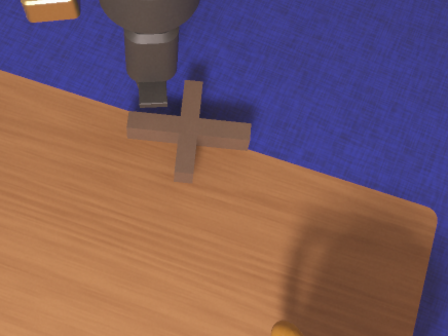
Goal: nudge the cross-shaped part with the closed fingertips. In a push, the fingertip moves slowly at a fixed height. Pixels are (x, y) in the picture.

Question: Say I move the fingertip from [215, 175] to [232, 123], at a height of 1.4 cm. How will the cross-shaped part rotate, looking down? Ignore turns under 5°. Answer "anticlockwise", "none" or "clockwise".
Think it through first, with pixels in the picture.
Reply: In the picture, it goes mostly up.
The center of mass is at [188, 131].
The push's line passes right of the center of mass.
Pushing up, right of the center of mass, turns it counterclockwise.
Answer: anticlockwise
